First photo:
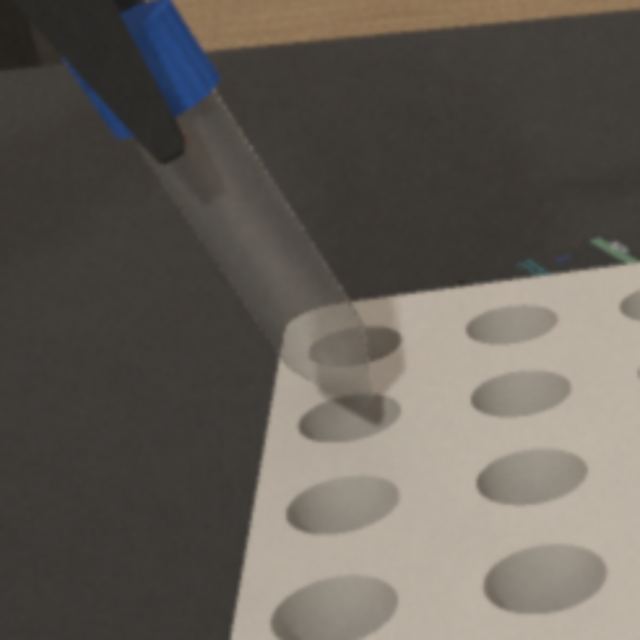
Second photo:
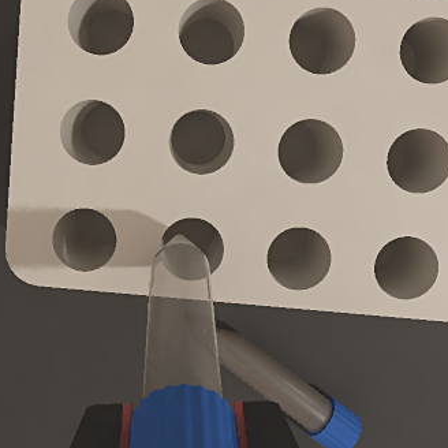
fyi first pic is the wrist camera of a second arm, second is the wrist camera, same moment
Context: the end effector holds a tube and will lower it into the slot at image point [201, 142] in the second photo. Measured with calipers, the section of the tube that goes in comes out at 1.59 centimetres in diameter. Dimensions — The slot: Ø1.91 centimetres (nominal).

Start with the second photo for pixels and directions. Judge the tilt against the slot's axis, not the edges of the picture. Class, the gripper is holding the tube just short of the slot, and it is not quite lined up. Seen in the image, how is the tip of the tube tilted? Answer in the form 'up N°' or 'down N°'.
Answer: up 20°
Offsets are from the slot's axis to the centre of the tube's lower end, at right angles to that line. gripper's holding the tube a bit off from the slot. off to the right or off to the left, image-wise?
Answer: to the left
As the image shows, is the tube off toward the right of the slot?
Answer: No
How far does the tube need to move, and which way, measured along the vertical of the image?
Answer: 28.9 mm toward the top
